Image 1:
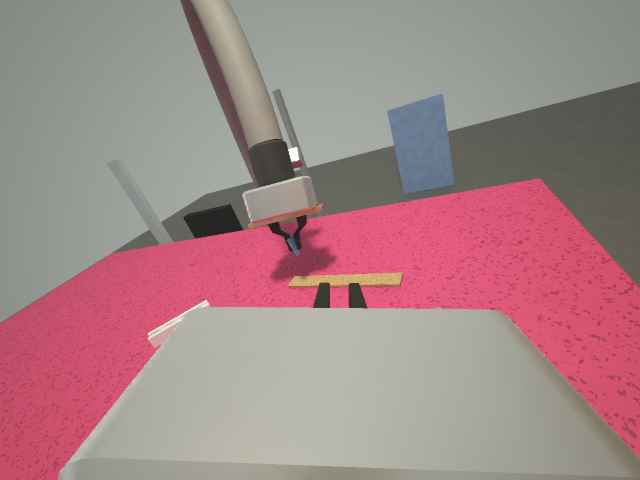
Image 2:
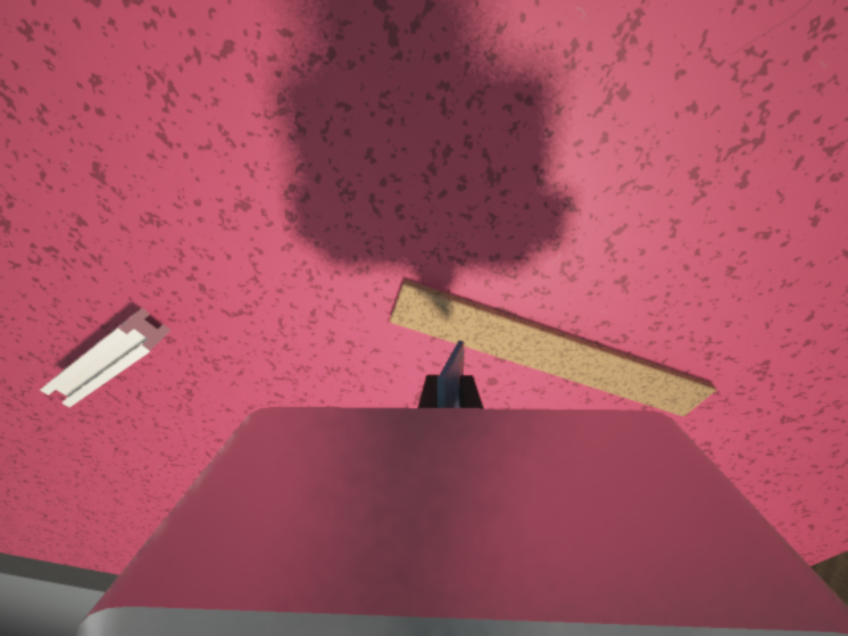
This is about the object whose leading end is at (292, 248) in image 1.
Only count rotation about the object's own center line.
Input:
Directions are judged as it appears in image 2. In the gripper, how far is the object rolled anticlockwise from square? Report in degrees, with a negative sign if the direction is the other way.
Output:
-16
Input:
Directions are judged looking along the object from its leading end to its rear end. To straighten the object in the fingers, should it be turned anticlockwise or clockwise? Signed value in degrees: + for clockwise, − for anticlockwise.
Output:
16
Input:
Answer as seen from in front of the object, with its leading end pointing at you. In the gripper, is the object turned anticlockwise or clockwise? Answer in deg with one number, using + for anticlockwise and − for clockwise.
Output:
16
